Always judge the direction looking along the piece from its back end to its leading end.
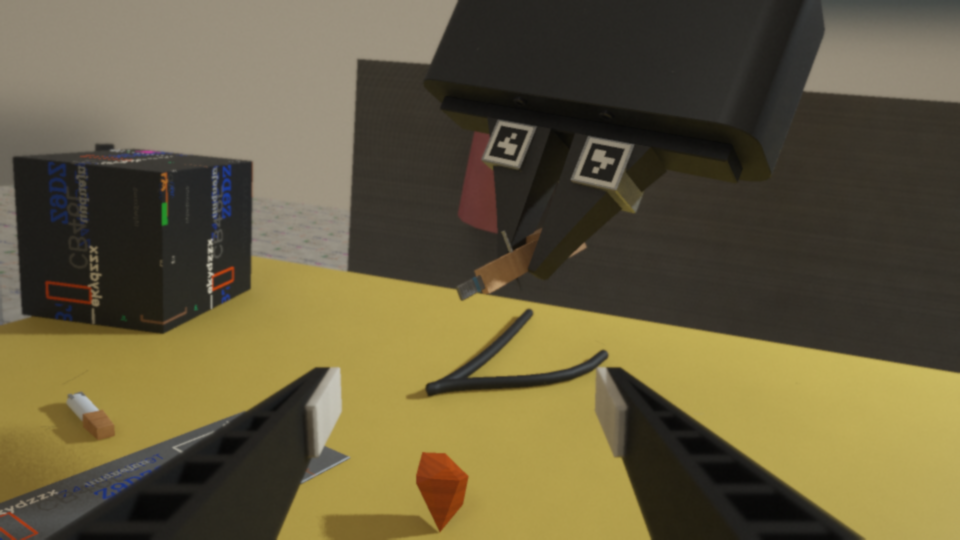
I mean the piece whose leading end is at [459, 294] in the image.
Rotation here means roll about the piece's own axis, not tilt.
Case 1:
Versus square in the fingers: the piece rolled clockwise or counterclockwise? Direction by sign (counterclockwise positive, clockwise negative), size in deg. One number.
-28
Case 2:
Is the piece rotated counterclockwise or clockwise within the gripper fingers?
Clockwise
